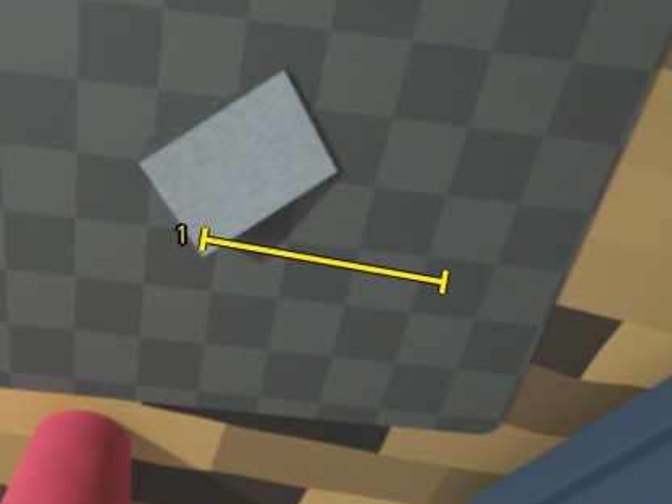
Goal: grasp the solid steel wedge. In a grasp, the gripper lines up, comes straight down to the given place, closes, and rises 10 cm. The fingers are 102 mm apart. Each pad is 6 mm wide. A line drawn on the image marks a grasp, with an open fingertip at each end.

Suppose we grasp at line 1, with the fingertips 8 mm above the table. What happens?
A finger hits the solid steel wedge on the way in.
